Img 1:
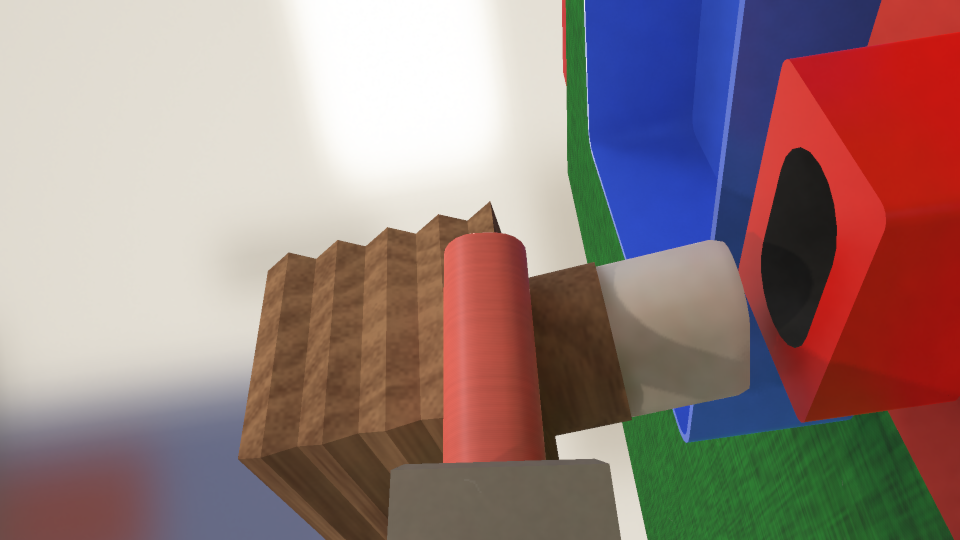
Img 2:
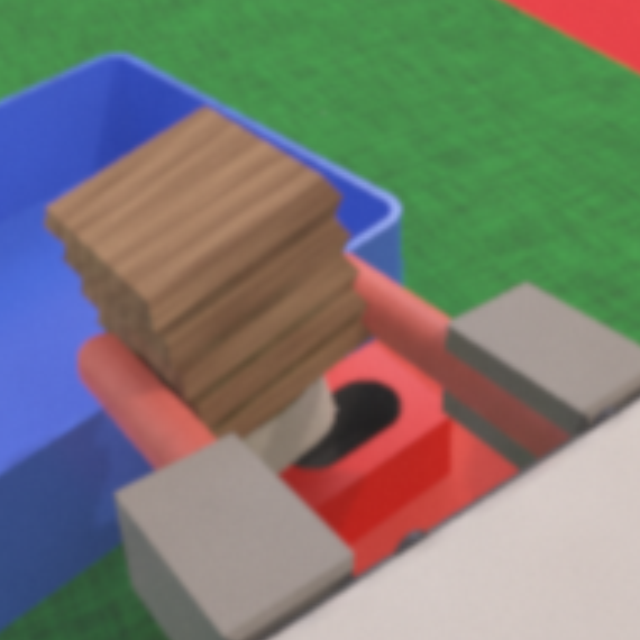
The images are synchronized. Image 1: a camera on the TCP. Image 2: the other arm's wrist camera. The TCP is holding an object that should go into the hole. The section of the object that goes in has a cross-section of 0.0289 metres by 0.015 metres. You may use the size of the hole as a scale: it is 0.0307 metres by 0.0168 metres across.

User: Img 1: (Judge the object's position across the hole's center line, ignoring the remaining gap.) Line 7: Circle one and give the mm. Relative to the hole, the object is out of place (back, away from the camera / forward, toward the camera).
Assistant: Back, away from the camera, 14 mm

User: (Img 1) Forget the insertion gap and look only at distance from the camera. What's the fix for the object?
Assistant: Move it toward the camera.

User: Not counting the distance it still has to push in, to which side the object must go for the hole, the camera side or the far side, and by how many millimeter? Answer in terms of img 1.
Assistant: To the camera side, 14 mm.

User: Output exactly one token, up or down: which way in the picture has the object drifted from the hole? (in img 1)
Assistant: down

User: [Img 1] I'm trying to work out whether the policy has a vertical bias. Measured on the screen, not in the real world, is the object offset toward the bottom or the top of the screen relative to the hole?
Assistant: Bottom

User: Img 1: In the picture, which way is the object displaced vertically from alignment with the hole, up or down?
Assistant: Down

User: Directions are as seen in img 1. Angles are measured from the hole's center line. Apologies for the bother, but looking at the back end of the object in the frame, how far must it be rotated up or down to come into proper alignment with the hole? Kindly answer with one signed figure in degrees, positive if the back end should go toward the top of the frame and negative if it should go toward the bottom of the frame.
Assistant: +4°

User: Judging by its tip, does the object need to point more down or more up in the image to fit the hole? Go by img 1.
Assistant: down

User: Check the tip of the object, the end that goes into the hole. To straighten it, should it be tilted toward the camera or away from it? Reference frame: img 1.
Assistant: Away from it
